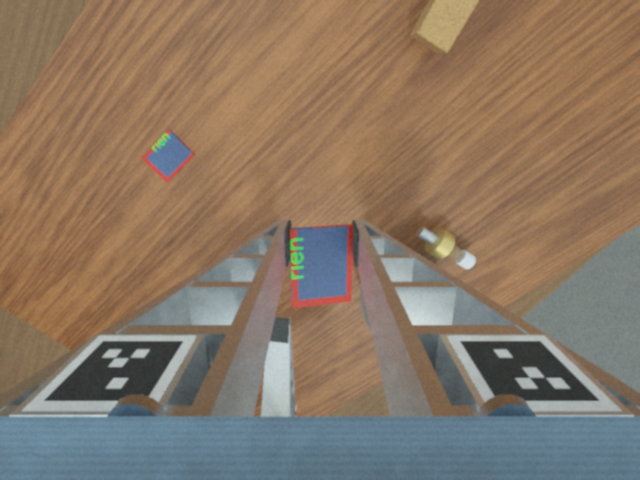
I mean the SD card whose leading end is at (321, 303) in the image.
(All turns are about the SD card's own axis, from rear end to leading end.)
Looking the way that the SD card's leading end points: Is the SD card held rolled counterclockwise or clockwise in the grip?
counterclockwise

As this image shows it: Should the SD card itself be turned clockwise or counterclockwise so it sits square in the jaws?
clockwise
